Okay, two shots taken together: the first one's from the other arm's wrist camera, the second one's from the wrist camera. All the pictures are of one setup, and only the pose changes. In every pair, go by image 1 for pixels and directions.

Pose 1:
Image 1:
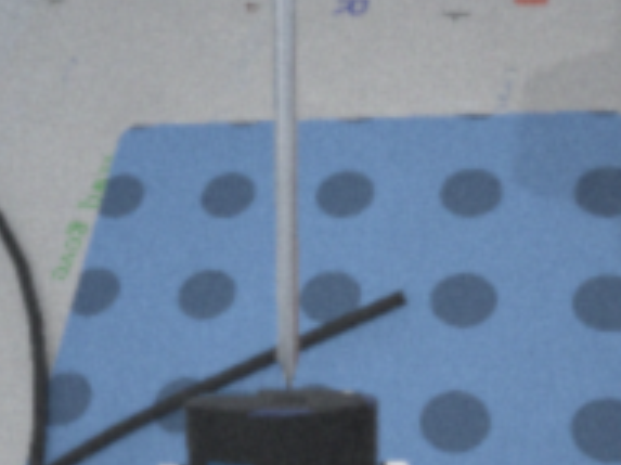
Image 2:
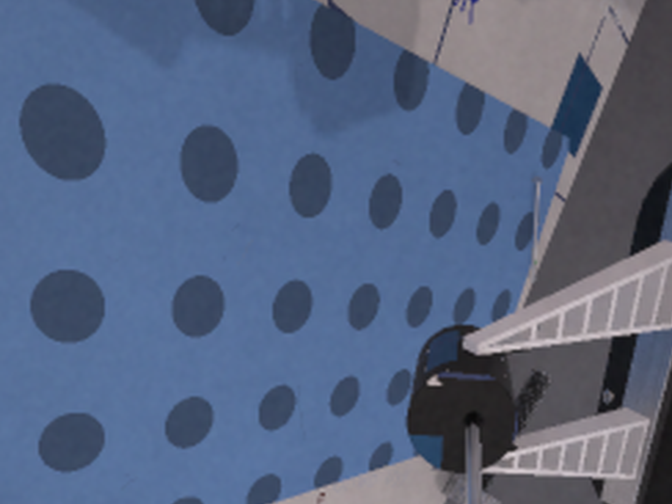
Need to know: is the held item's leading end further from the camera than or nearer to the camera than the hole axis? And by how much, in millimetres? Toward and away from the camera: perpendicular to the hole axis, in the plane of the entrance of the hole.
0 mm
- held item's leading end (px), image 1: (289, 390)

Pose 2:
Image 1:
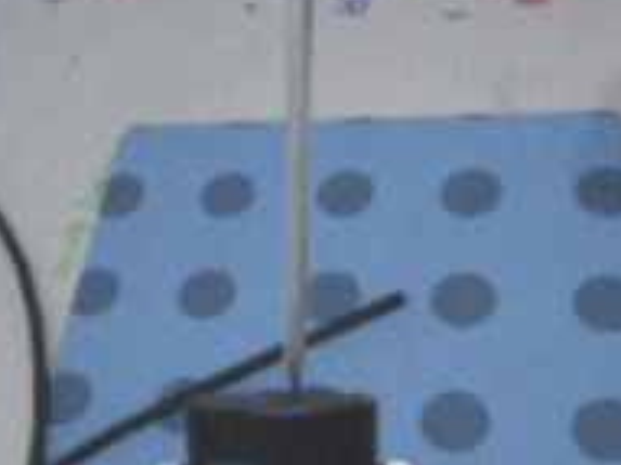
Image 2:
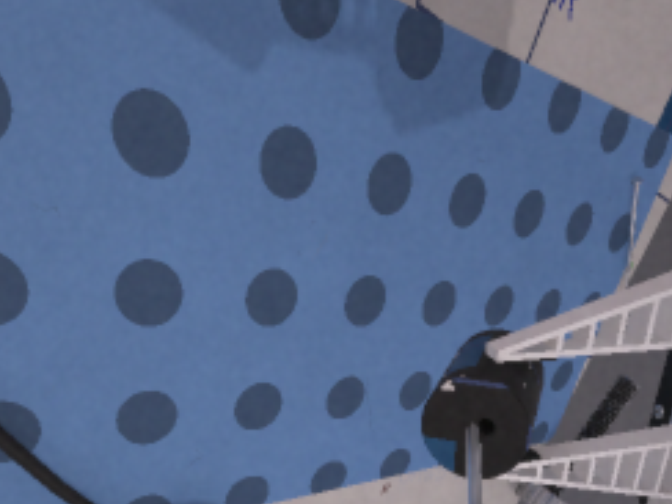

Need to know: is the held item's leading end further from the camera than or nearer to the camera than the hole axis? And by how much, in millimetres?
further, 3 mm
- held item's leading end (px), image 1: (294, 396)

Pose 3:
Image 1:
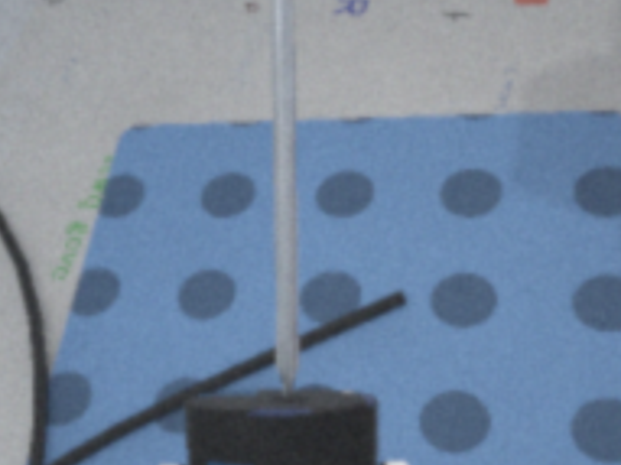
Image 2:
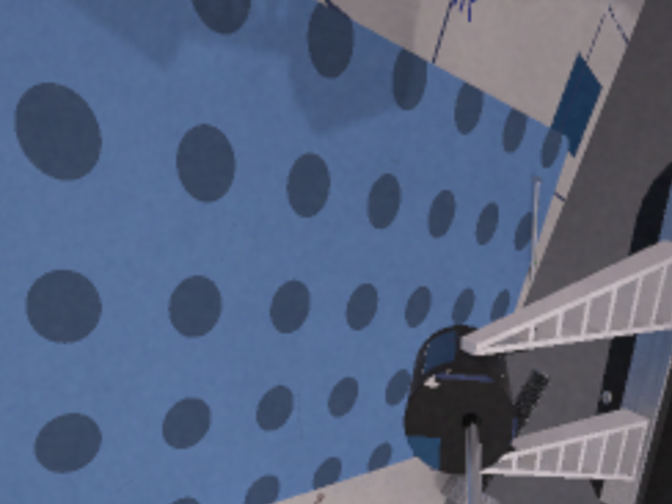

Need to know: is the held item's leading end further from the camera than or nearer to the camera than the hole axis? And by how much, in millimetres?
nearer, 1 mm
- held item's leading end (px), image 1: (288, 399)

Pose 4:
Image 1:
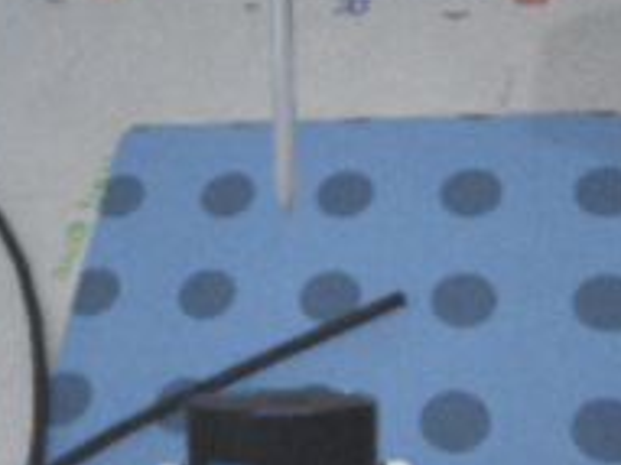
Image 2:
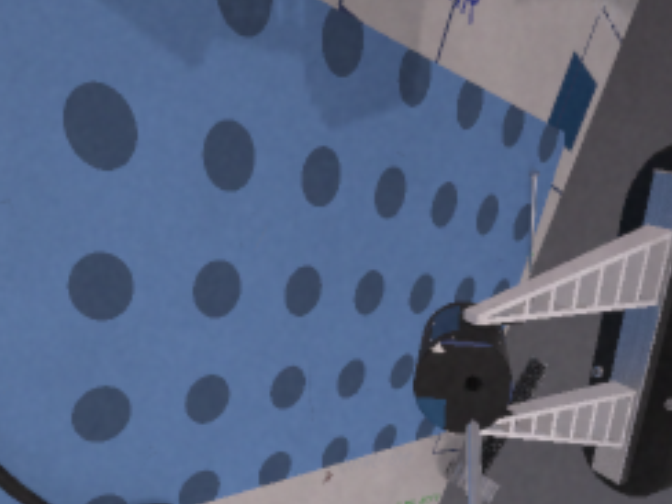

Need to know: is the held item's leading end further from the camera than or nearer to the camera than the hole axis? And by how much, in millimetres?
0 mm
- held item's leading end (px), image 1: (286, 220)

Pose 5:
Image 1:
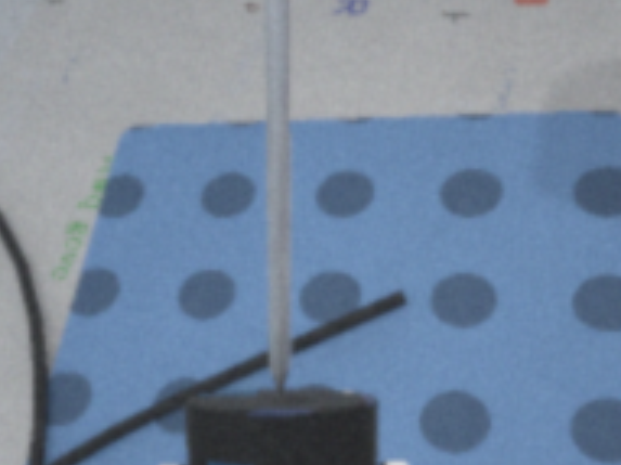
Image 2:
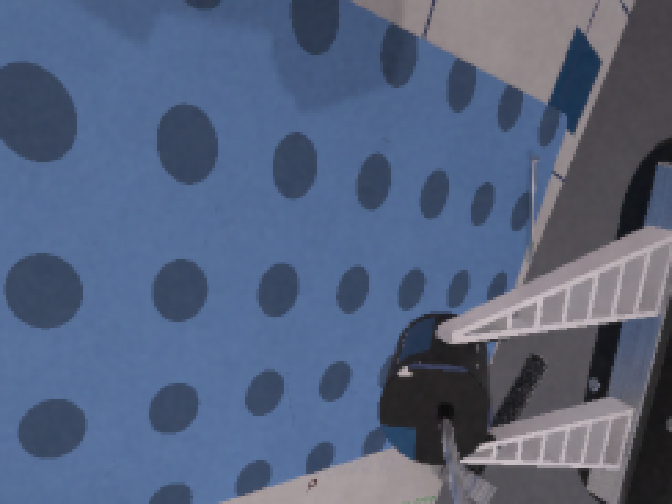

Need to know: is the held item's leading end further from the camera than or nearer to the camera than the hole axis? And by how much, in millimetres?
0 mm
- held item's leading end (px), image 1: (280, 396)

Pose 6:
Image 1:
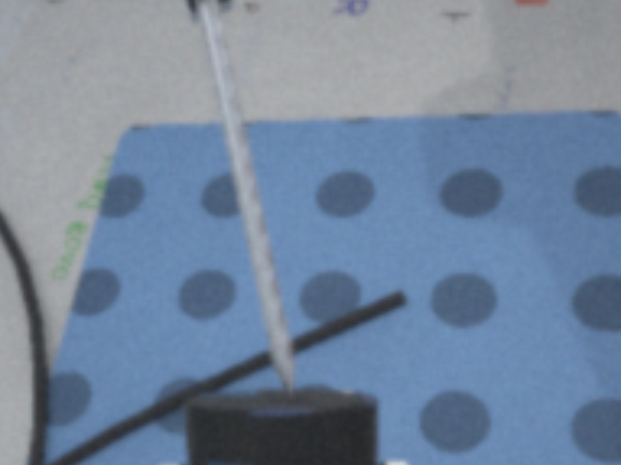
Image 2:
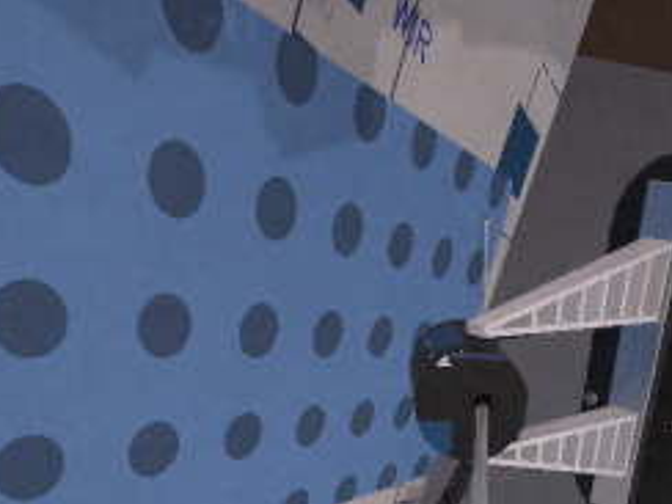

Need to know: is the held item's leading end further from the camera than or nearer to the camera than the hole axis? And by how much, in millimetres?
0 mm
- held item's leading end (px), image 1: (291, 398)
